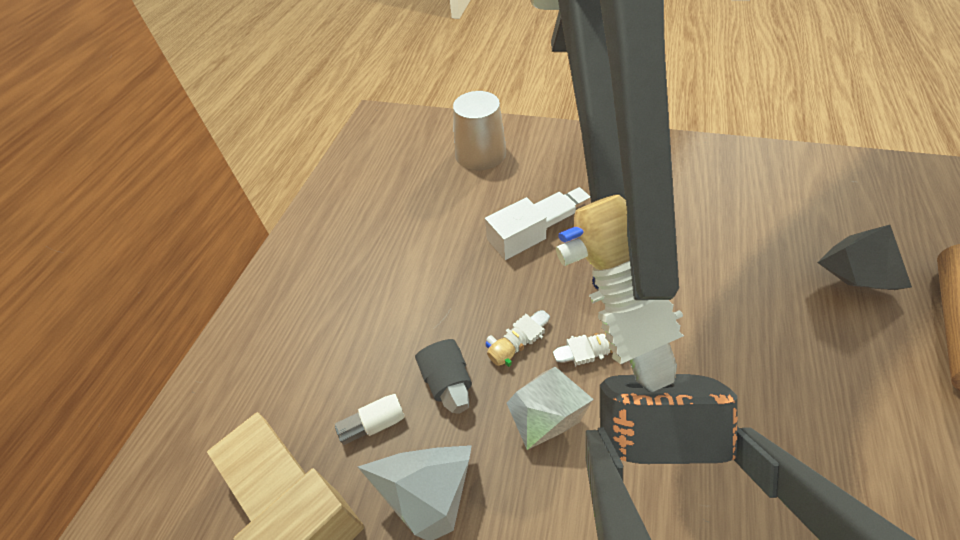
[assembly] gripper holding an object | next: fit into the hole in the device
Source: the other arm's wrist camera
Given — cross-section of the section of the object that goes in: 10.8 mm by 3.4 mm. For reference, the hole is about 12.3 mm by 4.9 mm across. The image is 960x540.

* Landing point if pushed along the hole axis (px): (661, 394)
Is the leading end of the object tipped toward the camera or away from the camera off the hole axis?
Away
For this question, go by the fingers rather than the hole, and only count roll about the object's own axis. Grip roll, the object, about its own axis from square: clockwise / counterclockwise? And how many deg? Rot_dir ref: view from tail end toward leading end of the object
3 degrees clockwise
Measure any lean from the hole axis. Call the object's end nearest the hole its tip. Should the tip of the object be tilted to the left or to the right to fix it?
The tip should be tilted to the left.
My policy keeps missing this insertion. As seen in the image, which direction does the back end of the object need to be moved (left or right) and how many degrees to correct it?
Right, 17 degrees
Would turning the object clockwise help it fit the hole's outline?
Yes.
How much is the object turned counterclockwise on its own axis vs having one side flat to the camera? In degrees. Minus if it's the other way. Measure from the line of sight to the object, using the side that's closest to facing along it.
20
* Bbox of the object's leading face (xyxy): [647, 379, 674, 392]
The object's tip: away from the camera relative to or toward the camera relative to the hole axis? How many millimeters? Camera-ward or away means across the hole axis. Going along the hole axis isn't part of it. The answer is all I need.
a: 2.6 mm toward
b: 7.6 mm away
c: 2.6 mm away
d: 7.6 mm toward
d
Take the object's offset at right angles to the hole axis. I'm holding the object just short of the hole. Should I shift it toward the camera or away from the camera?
I should shift it away from the camera.
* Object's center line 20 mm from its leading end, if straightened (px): (661, 304)
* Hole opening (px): (649, 384)
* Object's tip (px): (661, 385)
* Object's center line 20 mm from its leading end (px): (635, 311)
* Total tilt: 21 degrees
